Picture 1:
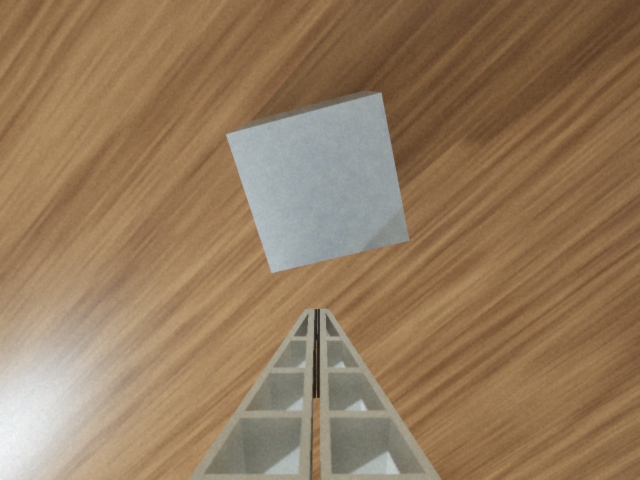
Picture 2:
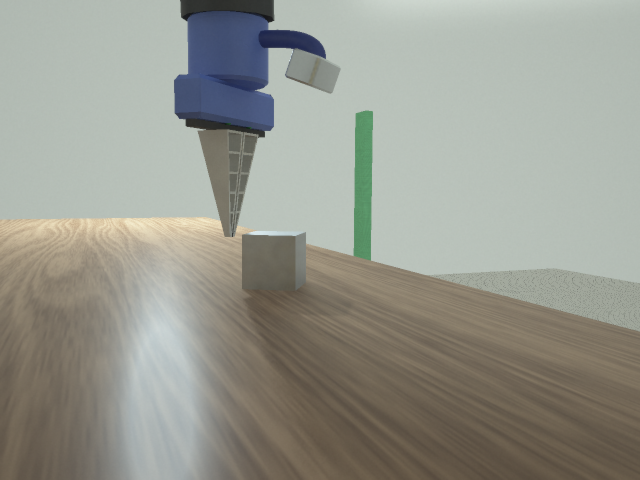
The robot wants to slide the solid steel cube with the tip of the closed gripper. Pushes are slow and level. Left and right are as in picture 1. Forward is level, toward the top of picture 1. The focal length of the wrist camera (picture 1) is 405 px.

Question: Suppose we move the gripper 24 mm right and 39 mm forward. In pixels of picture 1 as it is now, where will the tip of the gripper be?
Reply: [395, 205]

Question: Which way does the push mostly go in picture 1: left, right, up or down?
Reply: up

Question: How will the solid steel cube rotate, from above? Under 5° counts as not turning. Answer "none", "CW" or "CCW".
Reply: CCW

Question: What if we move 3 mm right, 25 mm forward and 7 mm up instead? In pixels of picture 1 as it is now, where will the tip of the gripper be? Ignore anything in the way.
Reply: [325, 258]

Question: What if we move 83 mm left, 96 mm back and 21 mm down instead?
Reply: [144, 466]
